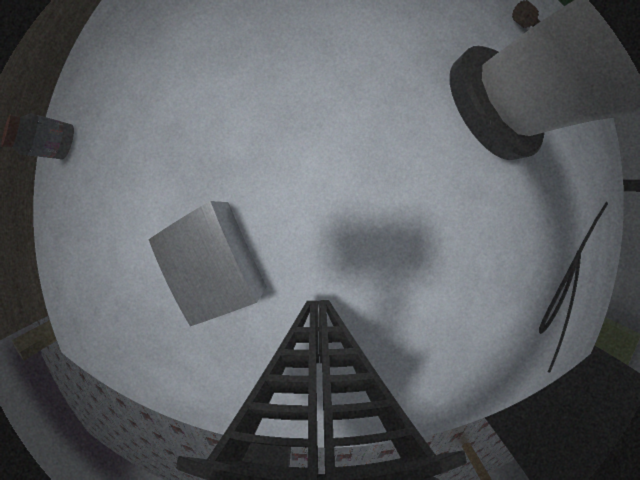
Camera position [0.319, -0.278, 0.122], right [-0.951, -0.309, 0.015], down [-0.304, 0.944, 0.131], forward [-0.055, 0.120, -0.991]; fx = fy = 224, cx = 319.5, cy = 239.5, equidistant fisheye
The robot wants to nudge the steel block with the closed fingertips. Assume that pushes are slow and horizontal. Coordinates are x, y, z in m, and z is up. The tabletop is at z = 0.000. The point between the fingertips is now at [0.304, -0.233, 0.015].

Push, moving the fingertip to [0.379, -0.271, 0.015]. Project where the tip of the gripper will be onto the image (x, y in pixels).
[203, 190]

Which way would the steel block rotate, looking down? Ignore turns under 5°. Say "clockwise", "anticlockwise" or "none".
anticlockwise

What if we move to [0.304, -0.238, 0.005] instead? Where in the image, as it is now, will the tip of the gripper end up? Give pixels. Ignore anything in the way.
[320, 289]

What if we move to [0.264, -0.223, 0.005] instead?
[376, 328]
